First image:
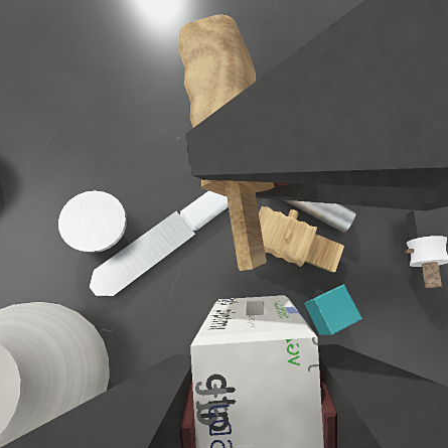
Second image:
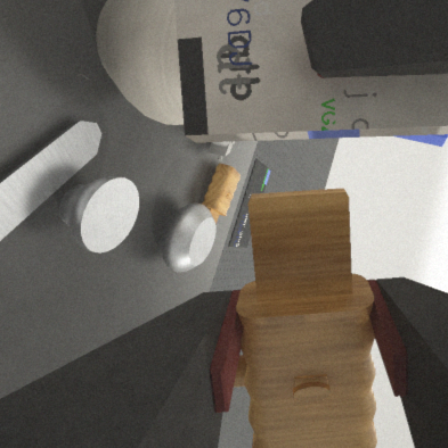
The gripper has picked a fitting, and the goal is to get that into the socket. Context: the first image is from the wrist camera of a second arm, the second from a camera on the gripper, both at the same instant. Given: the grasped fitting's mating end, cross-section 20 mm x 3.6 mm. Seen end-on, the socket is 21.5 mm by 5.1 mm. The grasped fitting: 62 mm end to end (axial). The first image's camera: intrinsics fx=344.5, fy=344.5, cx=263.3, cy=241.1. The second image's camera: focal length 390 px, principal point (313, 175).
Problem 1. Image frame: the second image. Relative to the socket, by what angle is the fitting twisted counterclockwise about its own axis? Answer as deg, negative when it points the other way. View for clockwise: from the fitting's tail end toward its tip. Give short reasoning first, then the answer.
Across its tip, its midline runs from (250, 196) to (345, 189)
Matched to the socket, that would run from (253, 193) to (345, 192)
So it's rolled about 13° clockwise
Answer: -13
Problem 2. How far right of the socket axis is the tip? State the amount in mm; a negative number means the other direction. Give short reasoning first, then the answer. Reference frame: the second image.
Tip at (298, 193), socket at (304, 137)
Gap along the axis ≈ 11.0 mm
Pushed straight in, it lands at (295, 138)
Its miss has a component of 8.9 px left
Scale that way ≈ 5.05 px/mm
Offset = 8.9 / 5.05 = 1.8 mm
Answer: -1.8
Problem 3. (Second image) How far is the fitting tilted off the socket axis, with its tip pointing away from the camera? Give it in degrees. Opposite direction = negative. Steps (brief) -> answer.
Tip at (298, 193)
50 mm back along its center line: (312, 402)
If it were straight, that would be at (308, 420)
The difference has a component of 16.6 px farther from the camera
At about 3.22 px/mm, that's 16.6 / 3.22 = 5.2 mm
Its tail end leans asin(5.2 / 50) = 6° that way, so its tip points closer to the camera
Answer: -6
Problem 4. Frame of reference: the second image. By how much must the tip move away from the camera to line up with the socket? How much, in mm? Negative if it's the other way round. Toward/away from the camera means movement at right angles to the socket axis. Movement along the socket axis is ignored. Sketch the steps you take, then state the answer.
The second image: tip at (298, 193), socket at (304, 137)
The first image: tip at (254, 266), socket at (255, 307)
Let g be the gap along the axis, d the offset away from the second image's camera, and s the offset to the right in the second image
s ≈ -1.8 mm
In the second image it looks 11.0 mm out along the axis: 1.0 g - 0.02 d = 11.0
In the first image it looks 0.2 mm across the axis (right is positive): -0.98 d - 0.2 s = 0.2
Solving: g = 11.0 mm, d = 0.2 mm
Answer: -0.2
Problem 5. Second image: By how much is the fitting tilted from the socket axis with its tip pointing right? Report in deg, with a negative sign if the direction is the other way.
-1
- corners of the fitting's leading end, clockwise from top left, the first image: (239, 270), (255, 264), (266, 262), (252, 269)
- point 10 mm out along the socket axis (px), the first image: (253, 270)
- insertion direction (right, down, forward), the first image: [0.06, 1.00, -0.01]
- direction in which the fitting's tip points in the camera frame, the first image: [0.16, 0.99, 0.00]
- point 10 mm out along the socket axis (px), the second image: (306, 187)
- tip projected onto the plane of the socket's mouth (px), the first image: (256, 306)
